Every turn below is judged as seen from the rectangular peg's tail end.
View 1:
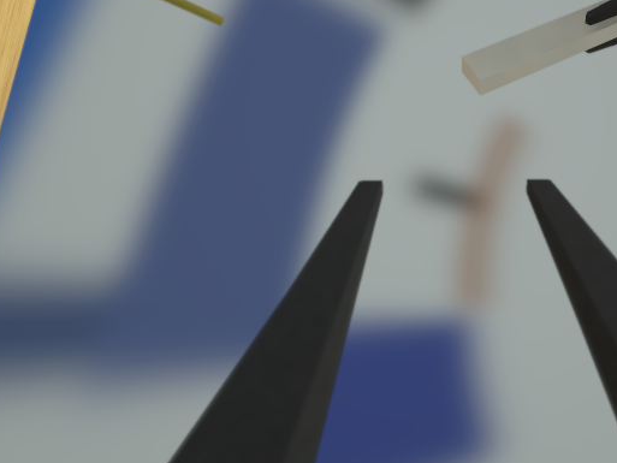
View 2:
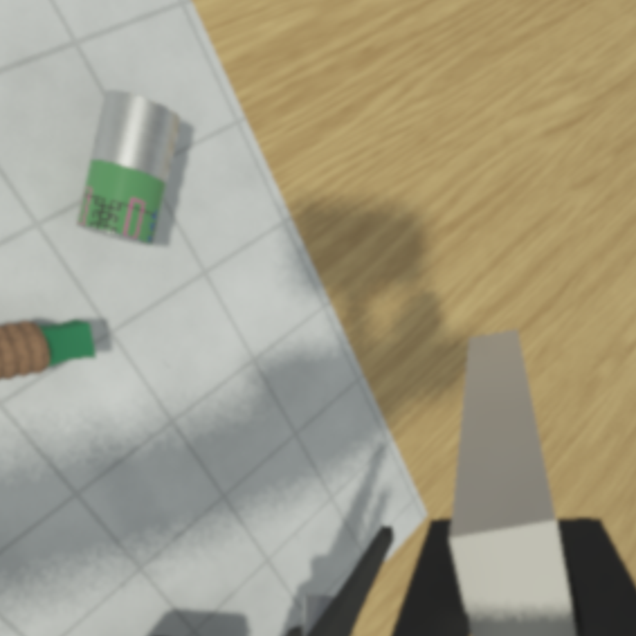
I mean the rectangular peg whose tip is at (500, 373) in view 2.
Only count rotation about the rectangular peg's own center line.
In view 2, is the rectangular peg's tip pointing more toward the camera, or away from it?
away
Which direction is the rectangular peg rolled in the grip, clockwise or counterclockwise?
counterclockwise
